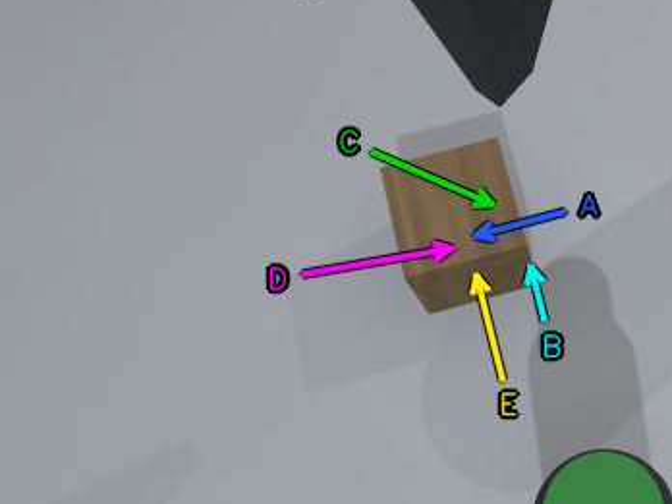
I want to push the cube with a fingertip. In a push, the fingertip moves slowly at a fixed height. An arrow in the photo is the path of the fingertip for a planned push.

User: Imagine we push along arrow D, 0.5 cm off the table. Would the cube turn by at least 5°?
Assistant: No.
